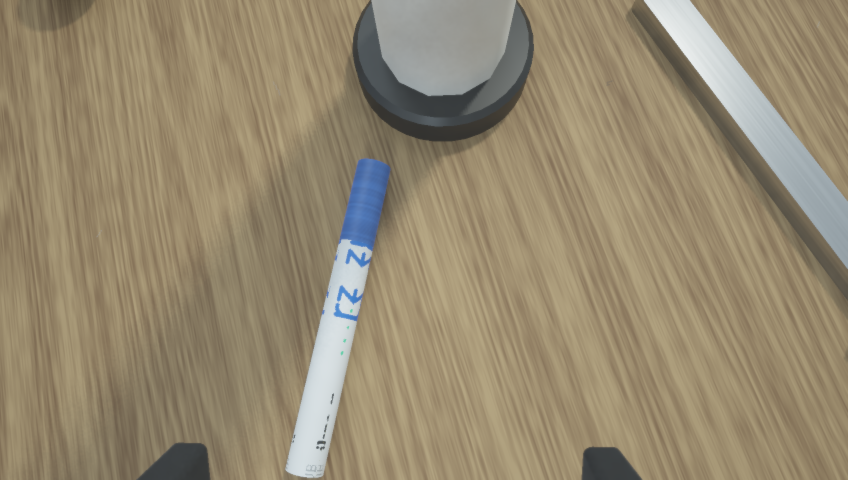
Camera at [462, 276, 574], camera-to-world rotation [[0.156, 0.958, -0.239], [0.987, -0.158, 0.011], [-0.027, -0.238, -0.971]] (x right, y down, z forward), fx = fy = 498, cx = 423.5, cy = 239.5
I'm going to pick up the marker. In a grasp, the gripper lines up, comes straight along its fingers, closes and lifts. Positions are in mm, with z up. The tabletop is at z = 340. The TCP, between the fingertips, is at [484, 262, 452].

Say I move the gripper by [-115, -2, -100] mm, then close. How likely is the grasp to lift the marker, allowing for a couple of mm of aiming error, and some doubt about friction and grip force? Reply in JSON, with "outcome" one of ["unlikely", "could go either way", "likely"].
{"outcome": "could go either way"}

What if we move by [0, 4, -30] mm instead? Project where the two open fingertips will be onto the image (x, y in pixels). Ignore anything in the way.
[270, 446] and [565, 449]

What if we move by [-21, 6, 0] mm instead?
[229, 373] and [585, 375]
